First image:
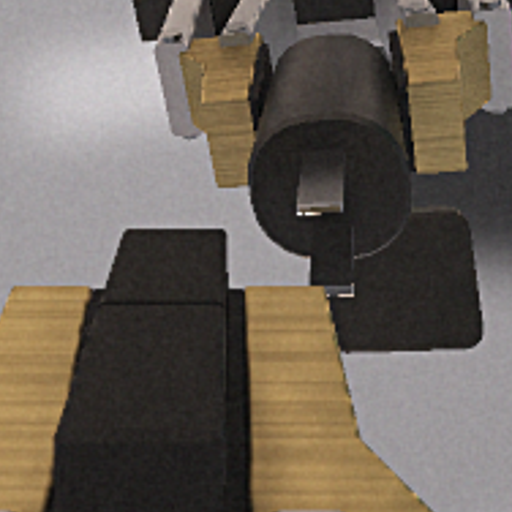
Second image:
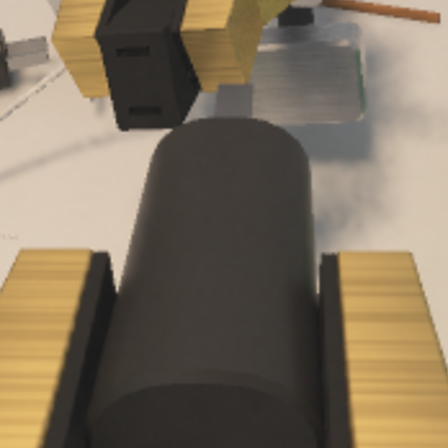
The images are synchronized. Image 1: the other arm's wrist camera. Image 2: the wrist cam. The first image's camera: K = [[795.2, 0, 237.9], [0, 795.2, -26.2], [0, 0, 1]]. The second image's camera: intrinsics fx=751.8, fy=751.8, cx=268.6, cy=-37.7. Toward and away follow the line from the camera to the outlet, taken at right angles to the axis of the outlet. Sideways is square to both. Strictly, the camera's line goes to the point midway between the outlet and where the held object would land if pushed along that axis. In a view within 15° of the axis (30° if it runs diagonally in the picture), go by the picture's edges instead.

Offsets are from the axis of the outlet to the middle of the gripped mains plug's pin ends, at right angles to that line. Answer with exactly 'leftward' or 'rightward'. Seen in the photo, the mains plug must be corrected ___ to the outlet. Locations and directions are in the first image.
leftward
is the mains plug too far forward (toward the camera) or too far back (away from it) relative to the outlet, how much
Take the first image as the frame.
too far forward, 3.8 mm
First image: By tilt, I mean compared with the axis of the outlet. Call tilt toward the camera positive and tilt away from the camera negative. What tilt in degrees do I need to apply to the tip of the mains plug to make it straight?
+6°
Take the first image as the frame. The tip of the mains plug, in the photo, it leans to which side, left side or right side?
left
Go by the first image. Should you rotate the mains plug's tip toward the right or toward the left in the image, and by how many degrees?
Toward the right, 8°
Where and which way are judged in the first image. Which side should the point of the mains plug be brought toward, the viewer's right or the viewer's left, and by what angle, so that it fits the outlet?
The viewer's right, 8°
